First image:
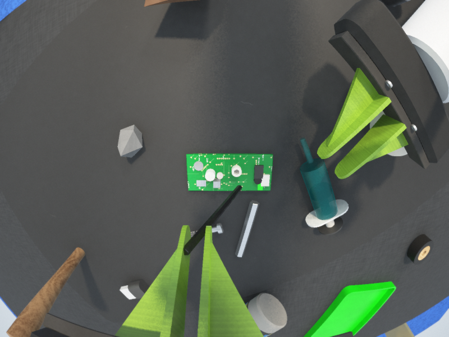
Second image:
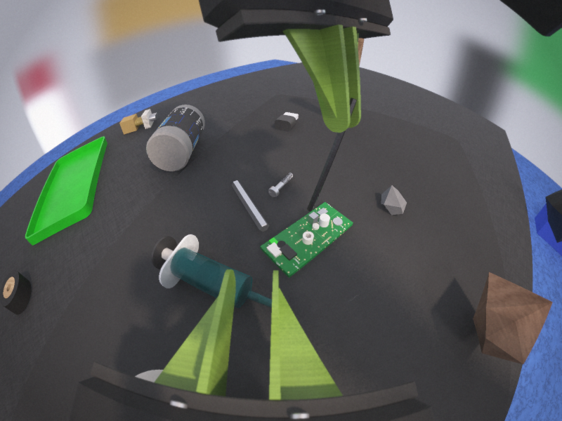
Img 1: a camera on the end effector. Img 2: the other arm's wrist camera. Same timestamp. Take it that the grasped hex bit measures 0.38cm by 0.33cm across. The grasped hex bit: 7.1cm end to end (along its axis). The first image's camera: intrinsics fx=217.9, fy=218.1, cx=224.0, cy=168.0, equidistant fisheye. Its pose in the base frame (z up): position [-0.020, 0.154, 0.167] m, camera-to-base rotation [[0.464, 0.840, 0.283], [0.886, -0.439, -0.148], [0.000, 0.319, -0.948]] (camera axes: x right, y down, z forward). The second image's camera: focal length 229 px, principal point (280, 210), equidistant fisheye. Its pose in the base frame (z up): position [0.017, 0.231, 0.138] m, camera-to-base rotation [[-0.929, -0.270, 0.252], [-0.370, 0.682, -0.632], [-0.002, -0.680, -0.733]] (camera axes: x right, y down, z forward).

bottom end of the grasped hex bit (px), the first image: (239, 187)
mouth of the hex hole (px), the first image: (236, 172)
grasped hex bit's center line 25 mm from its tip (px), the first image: (226, 203)
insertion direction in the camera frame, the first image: [0.00, -0.32, 0.95]
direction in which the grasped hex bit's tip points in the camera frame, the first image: [0.36, -0.29, 0.89]
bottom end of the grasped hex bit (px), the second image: (309, 210)
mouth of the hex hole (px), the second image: (308, 235)
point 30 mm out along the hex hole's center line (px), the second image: (312, 206)
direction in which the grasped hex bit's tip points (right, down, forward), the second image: [-0.28, 0.80, 0.53]
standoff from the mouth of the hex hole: 25.7 mm
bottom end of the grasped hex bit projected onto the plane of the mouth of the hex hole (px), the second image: (306, 234)
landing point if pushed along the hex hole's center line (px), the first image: (237, 173)
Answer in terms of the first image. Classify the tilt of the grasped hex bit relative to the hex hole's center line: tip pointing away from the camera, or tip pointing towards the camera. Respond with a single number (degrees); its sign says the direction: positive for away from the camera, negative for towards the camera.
4.2
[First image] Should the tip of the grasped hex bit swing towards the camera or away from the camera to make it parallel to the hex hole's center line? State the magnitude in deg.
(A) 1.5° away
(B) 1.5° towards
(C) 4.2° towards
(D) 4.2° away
C
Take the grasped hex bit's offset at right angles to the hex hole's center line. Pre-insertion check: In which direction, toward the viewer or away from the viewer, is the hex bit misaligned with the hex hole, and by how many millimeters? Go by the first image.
Away from the viewer, 1.6 mm
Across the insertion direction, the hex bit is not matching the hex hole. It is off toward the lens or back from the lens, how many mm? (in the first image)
Back from the lens, 1.6 mm.
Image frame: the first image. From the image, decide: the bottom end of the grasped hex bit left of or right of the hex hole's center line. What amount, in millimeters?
0.4 mm right
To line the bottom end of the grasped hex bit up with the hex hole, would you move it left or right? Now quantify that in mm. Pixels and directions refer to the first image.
0.4 mm left
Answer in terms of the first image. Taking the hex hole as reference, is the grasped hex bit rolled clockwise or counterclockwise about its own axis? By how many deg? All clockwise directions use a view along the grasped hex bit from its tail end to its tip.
Hard to tell from this view: probably between 33.0° clockwise and 15.0° counterclockwise. I'd look again from closer, or from another side.
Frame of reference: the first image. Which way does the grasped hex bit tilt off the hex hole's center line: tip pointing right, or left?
right
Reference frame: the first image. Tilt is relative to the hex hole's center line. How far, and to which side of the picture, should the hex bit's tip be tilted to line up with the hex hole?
20.9° to the left
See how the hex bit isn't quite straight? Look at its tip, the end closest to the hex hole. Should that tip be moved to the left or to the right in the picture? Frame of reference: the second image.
Right
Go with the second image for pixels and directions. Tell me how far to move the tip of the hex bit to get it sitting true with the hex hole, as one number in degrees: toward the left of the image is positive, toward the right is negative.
-13.4°
